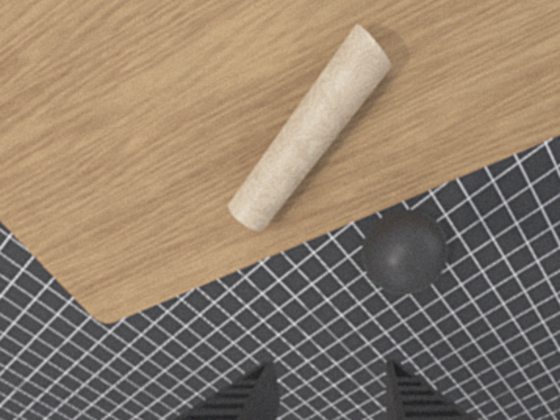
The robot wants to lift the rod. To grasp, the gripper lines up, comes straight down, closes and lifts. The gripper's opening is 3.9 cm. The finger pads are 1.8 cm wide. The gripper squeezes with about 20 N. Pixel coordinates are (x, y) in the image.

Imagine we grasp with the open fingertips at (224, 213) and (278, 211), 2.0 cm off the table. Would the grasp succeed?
No.
